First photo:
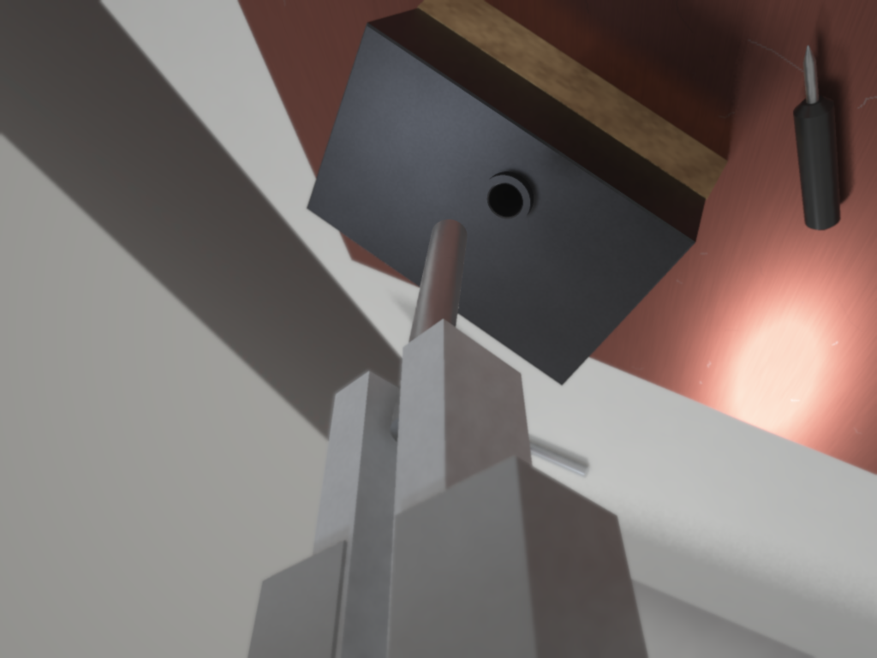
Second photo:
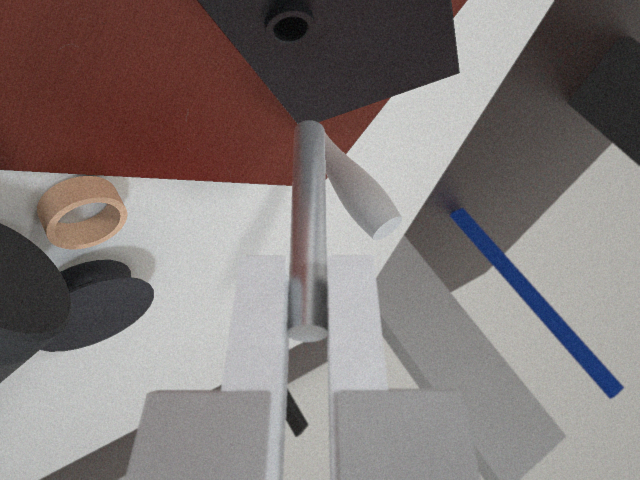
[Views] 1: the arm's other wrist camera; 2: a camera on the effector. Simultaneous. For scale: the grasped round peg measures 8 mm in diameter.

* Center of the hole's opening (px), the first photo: (504, 200)
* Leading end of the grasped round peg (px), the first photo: (449, 235)
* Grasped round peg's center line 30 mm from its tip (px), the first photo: (434, 321)
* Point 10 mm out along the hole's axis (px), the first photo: (491, 215)
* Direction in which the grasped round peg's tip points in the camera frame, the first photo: [0.10, -0.65, 0.76]
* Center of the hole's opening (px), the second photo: (290, 30)
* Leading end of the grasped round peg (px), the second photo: (309, 132)
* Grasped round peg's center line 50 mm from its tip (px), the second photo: (307, 303)
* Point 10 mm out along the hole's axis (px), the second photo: (296, 60)
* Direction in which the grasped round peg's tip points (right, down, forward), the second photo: [-0.01, -0.82, 0.57]
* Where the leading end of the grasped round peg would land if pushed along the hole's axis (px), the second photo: (291, 40)
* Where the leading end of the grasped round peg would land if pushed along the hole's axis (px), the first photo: (495, 188)
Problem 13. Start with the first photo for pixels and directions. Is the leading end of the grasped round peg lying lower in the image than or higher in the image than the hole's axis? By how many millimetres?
Higher, 2.8 mm
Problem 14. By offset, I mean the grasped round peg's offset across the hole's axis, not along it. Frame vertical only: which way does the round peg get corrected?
Toward the bottom
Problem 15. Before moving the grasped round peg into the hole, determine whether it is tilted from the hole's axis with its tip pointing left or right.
Left
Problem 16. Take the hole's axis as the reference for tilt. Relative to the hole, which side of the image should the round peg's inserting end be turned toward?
Right
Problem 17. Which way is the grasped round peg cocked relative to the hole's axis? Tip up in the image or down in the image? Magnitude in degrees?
Up, 6°
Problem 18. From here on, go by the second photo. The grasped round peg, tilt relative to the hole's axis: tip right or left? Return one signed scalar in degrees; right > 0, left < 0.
8
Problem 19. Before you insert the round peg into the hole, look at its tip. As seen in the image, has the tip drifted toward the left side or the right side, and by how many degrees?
The right side, 8 degrees
